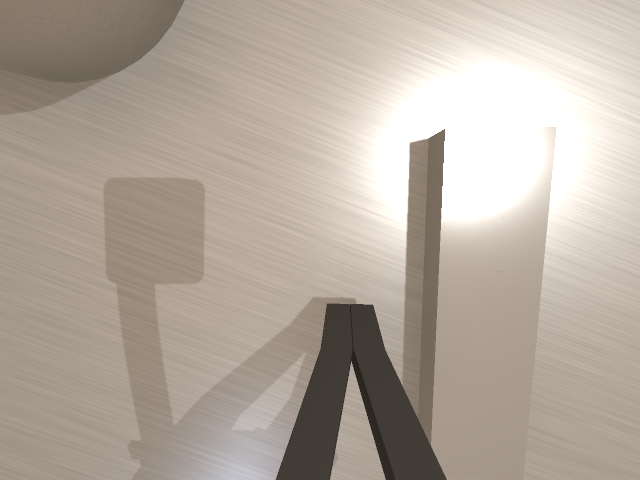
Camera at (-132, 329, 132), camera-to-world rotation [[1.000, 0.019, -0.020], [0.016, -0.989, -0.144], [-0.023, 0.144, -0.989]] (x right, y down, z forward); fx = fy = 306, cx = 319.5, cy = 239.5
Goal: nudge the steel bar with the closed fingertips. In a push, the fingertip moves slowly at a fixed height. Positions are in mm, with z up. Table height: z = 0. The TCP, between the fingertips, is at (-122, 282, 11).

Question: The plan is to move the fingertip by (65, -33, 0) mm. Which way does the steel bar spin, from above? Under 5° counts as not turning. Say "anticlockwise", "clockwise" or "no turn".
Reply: anticlockwise
